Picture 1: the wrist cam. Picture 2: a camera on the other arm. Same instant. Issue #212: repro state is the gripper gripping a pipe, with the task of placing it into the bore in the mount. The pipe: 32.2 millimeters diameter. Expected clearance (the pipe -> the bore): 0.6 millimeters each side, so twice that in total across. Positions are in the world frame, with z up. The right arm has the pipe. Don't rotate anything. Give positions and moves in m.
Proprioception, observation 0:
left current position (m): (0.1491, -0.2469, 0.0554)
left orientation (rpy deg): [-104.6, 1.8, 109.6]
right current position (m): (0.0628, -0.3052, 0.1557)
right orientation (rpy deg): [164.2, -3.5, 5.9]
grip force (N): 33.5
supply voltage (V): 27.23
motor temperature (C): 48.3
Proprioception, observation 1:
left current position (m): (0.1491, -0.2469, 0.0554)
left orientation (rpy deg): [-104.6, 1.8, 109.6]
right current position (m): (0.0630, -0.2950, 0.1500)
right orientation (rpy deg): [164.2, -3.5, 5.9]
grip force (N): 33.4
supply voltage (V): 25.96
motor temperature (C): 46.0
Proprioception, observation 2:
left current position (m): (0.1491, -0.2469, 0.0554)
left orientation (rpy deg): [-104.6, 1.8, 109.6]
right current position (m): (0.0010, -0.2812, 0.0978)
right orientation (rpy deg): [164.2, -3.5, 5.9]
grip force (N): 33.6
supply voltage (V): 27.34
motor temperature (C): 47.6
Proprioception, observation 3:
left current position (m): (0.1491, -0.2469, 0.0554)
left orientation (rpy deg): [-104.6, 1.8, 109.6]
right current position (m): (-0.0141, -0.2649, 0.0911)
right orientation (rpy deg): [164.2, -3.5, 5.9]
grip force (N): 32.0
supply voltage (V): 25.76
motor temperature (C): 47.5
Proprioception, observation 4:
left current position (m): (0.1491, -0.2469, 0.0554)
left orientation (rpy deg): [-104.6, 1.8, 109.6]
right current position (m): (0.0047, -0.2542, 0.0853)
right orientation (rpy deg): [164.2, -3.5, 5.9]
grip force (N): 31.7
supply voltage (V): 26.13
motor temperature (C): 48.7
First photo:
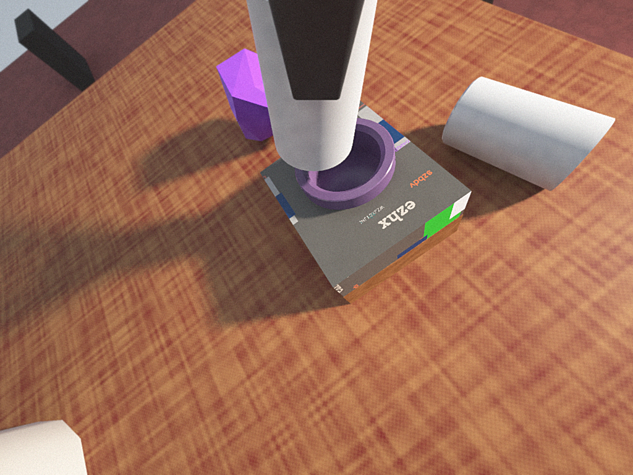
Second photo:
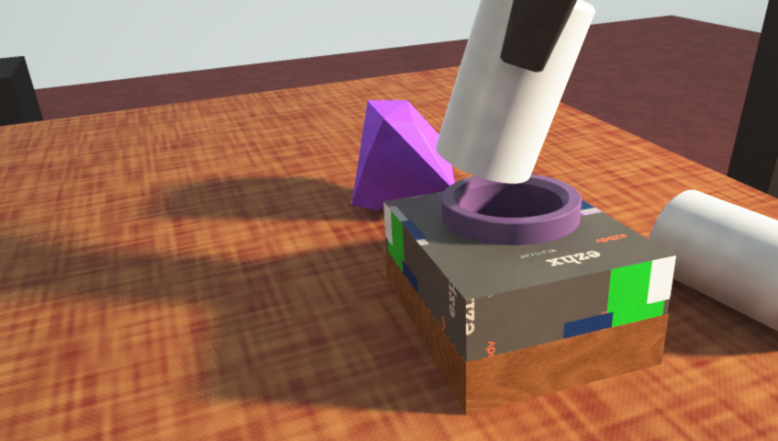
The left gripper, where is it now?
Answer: (0.1491, -0.2469, 0.0554)
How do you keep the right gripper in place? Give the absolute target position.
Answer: (0.0047, -0.2542, 0.0853)
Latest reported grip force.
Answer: 31.7 N
